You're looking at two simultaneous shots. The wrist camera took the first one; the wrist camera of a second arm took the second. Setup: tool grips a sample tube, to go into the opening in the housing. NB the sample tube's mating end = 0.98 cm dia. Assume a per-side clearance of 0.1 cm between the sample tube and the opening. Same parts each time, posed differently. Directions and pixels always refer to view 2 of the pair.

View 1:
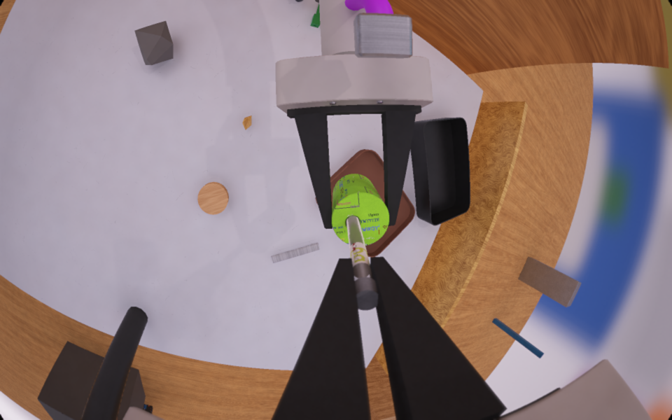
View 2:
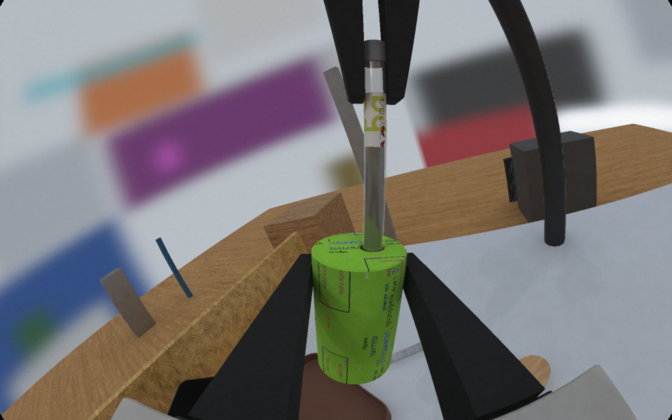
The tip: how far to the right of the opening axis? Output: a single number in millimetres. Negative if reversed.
0.4
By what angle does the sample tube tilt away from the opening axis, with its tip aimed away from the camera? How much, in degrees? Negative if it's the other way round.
0.7
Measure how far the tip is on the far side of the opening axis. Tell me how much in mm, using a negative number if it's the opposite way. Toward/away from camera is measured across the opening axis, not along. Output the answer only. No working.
-1.6
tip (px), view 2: x=372, y=247
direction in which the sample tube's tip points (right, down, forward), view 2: [0.01, 0.97, 0.25]

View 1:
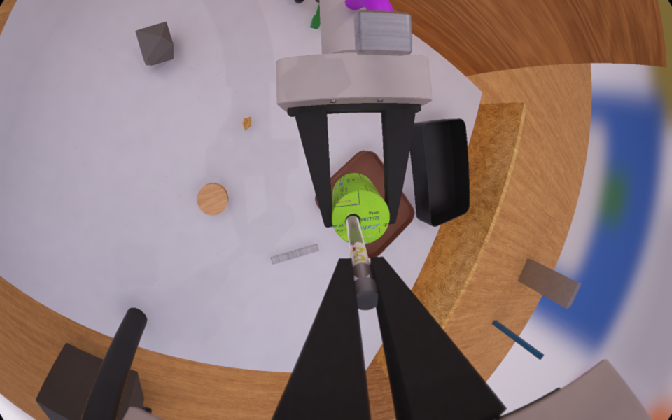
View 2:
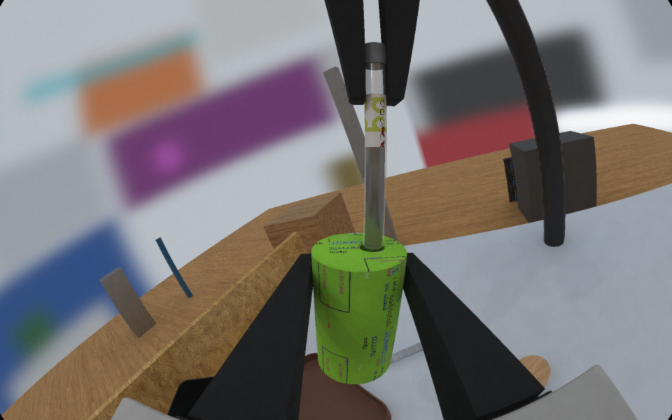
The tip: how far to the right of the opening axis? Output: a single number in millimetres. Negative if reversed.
0.6
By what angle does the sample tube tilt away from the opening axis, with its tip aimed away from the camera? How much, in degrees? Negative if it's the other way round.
0.0
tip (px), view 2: x=373, y=246
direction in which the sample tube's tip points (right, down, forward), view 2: [0.01, 0.97, 0.24]

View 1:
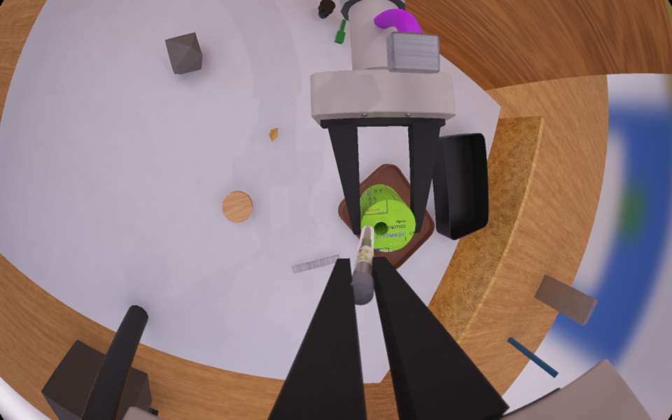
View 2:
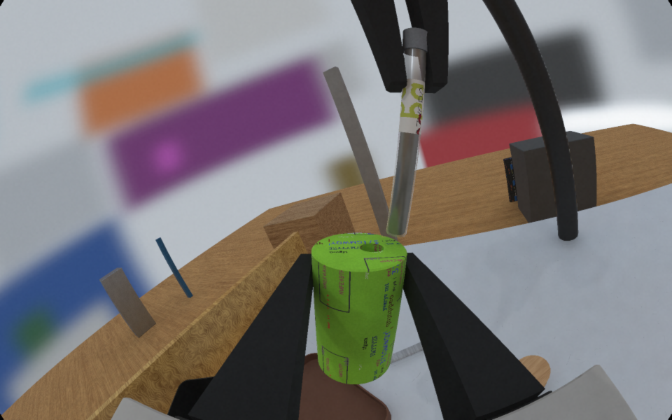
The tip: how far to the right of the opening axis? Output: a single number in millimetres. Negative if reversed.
11.2
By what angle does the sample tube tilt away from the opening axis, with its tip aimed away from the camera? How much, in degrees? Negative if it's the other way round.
2.8
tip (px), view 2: x=395, y=233
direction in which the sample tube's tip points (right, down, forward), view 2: [-0.07, 0.95, 0.30]

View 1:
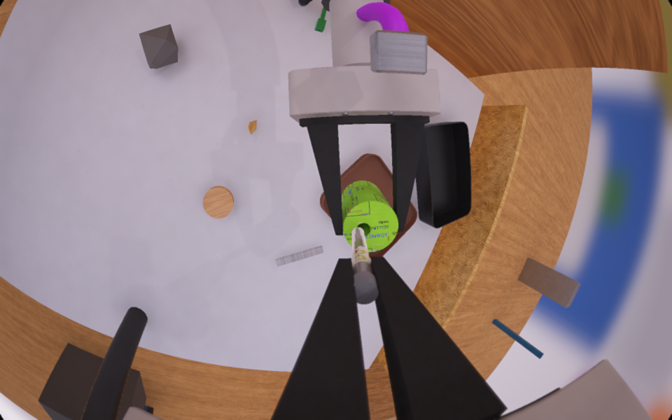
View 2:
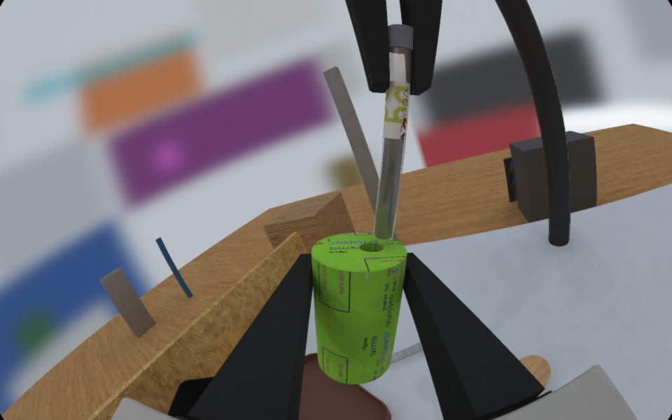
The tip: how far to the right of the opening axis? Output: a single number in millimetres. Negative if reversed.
4.9
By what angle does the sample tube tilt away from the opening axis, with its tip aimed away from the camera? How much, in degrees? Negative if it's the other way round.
8.2
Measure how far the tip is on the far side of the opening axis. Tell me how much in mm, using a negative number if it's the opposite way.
0.9
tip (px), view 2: x=382, y=237
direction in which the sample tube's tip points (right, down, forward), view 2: [-0.04, 0.92, 0.39]

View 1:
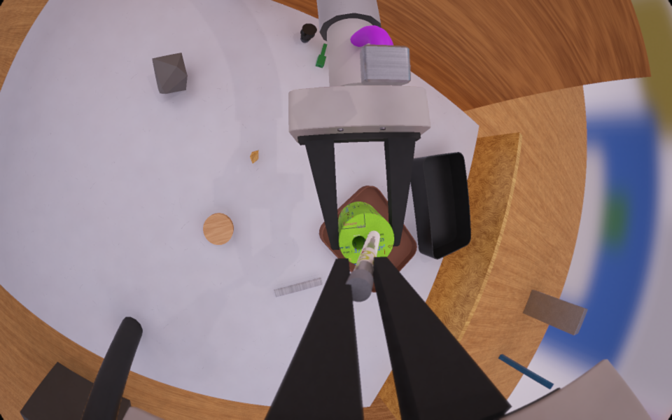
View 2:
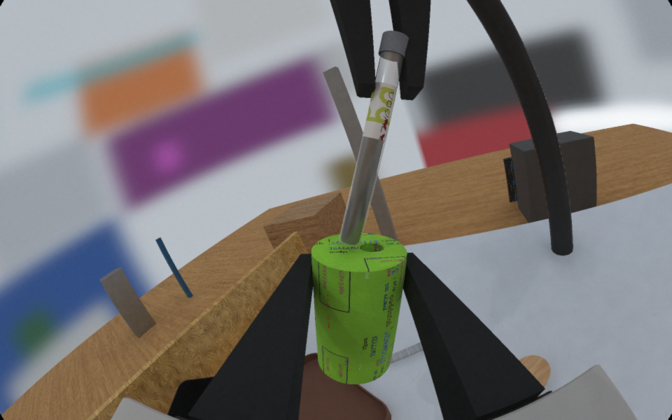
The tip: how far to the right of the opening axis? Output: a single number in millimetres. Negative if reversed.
-10.7
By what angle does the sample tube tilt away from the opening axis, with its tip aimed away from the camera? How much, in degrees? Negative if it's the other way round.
0.2
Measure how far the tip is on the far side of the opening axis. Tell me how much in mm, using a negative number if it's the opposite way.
-7.3
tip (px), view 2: x=349, y=242
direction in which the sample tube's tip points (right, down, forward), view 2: [-0.21, 0.94, 0.26]
